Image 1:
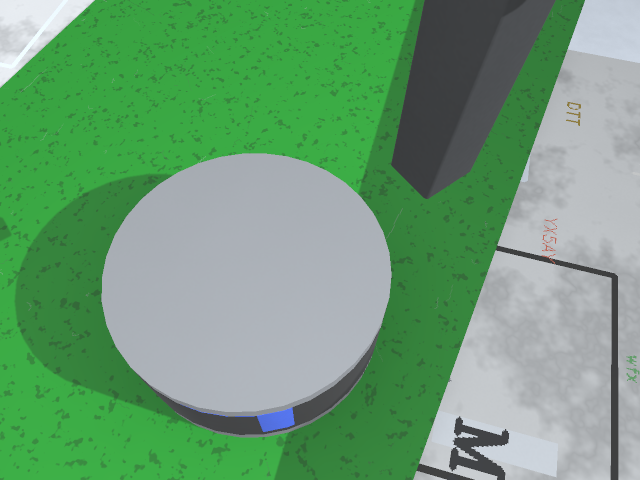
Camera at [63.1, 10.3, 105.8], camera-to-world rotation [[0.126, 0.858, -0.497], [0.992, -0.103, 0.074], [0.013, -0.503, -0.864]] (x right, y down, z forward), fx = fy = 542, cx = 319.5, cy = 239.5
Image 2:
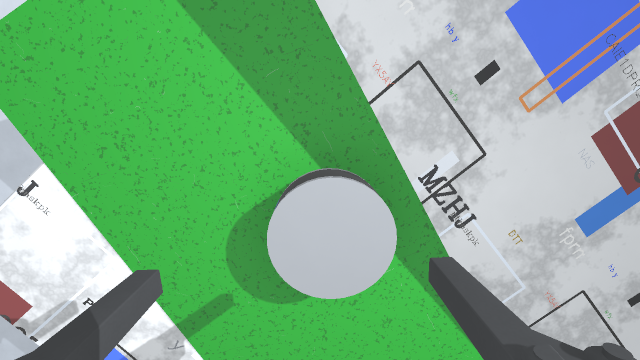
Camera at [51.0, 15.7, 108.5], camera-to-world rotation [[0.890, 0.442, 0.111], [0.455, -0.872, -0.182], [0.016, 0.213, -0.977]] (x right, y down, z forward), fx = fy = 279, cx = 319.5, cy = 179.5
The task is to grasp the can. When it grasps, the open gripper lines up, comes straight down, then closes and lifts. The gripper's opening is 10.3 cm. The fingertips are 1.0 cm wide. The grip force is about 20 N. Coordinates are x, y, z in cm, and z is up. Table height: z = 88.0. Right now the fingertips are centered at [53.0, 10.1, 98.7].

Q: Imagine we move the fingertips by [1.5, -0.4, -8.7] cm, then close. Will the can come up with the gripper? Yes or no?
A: Yes

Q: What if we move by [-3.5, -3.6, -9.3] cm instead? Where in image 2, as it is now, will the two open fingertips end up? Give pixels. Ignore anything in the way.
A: [166, 228] and [310, 222]

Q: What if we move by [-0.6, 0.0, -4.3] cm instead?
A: [195, 230] and [387, 223]

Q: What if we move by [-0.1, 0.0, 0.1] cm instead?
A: [157, 281] and [427, 270]
